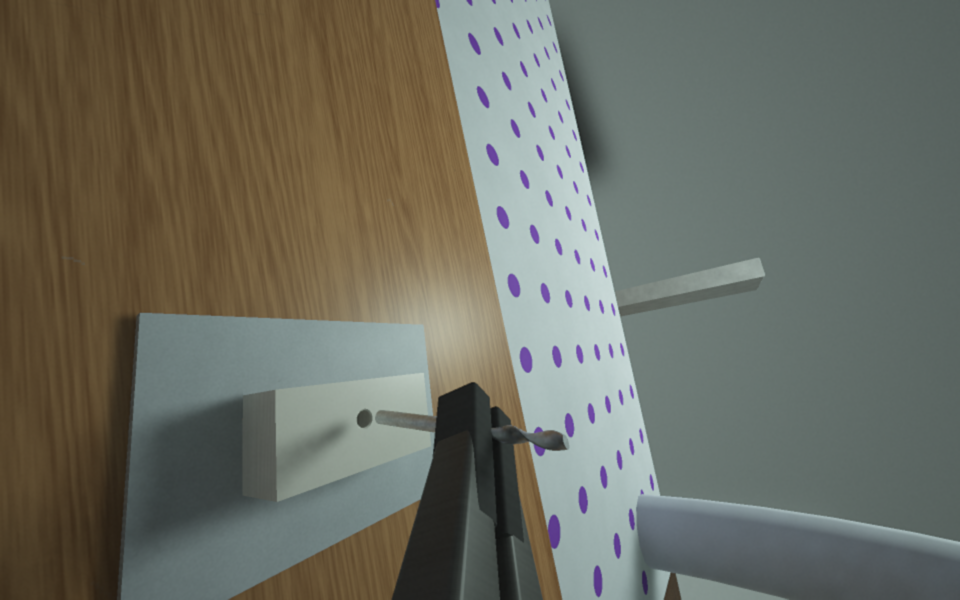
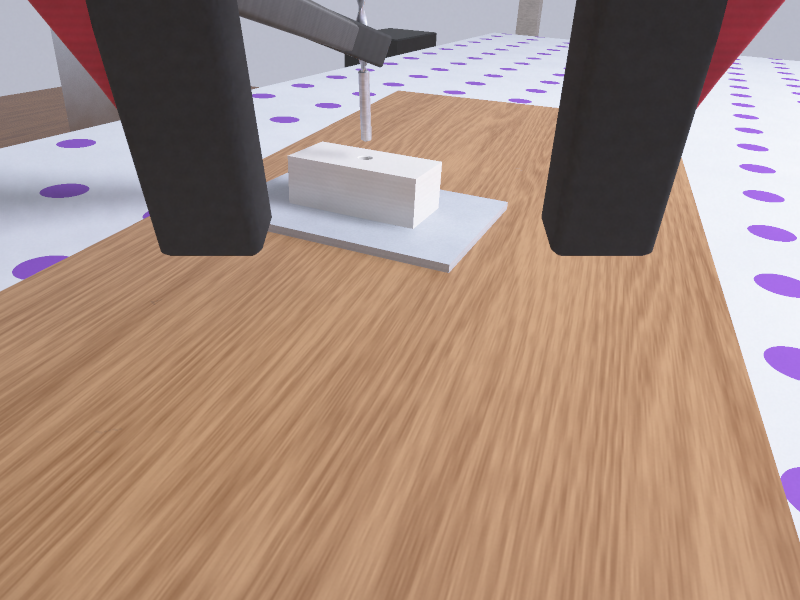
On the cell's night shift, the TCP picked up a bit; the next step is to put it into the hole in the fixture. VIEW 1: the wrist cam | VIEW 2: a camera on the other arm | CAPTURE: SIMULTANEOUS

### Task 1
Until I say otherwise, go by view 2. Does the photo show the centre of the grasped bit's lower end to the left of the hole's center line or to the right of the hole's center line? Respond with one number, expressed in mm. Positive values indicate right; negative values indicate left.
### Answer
0.4

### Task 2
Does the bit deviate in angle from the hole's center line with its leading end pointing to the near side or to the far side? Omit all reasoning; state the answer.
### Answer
far side

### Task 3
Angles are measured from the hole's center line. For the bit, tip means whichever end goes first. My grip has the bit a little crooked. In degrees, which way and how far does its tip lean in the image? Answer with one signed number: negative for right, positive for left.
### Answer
-3°
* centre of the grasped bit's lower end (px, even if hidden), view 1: (379, 416)
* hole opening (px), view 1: (364, 418)
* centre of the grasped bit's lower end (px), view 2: (366, 139)
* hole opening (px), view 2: (365, 157)
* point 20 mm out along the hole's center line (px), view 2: (366, 108)
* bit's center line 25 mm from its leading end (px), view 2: (363, 77)
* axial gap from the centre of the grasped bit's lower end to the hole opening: 7.4 mm
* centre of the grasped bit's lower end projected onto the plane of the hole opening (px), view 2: (366, 157)
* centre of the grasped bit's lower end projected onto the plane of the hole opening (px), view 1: (365, 417)
